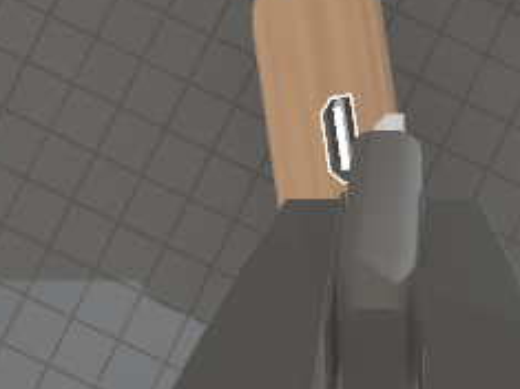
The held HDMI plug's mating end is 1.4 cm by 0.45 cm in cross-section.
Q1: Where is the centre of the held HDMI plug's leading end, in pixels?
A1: [389, 154]
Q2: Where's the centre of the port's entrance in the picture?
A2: [341, 139]
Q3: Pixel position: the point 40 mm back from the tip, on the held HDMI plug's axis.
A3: [376, 354]
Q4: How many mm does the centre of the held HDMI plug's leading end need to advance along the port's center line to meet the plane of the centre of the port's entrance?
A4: Unclear from nearly end-on: about 15 to 36 mm. A side view would help.
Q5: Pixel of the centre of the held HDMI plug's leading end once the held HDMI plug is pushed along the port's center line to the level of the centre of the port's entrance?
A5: [391, 109]
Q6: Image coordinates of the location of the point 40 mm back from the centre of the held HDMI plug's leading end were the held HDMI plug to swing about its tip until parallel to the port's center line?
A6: [385, 242]
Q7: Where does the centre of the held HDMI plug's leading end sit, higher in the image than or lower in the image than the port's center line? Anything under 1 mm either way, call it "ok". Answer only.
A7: higher
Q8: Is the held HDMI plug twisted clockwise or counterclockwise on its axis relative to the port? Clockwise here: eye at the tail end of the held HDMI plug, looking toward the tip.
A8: clockwise
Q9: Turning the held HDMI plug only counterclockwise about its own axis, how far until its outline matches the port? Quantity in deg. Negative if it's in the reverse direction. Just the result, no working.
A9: +8
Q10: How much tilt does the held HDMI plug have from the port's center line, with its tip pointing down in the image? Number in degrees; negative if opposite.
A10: -20
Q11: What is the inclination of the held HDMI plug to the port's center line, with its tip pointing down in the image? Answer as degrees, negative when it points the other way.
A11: -20
